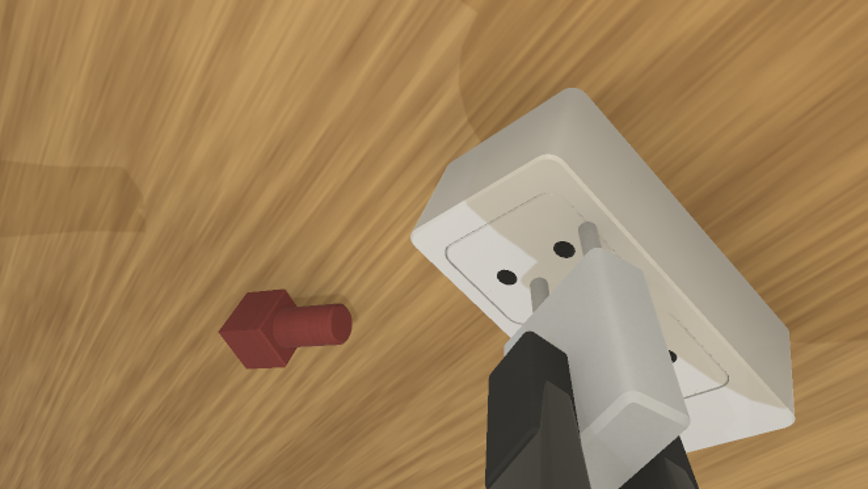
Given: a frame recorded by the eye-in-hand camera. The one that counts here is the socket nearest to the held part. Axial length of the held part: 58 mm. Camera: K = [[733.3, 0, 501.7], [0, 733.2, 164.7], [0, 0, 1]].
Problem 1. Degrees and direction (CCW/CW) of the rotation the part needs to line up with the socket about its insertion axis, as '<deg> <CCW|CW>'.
14 CW
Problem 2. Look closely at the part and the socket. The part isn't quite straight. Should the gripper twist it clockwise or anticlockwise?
clockwise
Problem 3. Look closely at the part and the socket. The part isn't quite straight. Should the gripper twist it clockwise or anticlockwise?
clockwise
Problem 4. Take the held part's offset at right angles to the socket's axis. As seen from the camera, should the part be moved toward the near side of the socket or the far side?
far
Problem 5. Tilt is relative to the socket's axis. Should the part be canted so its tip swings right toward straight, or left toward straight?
Right
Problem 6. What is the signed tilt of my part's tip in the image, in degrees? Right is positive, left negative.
-15°
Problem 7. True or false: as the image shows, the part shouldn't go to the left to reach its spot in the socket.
False
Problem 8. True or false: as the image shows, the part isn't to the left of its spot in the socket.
True
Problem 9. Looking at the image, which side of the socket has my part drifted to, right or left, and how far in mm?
Right, 6 mm
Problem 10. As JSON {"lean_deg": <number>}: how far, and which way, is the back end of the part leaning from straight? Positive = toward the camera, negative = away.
{"lean_deg": 9}
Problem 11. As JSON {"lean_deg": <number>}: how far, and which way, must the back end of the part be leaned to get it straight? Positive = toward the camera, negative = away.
{"lean_deg": -9}
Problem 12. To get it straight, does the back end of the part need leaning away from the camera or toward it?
Away from the camera
